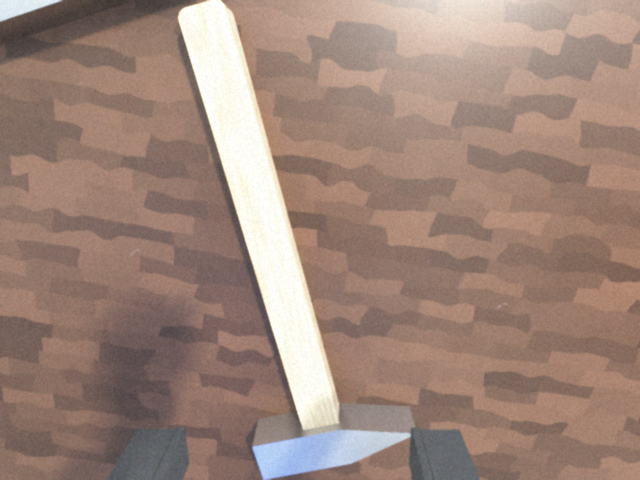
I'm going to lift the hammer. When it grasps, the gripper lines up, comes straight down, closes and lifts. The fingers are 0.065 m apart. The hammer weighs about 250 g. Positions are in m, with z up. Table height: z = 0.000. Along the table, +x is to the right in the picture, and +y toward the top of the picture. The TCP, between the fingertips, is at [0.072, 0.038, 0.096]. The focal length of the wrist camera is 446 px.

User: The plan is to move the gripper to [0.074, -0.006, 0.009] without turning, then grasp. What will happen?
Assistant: It's held firmly, and lifts cleanly.

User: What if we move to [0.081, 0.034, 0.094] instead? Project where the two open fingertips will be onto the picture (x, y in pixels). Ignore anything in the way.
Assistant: [221, 451] and [437, 451]

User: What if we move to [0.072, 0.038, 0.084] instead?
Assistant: [199, 417] and [402, 417]
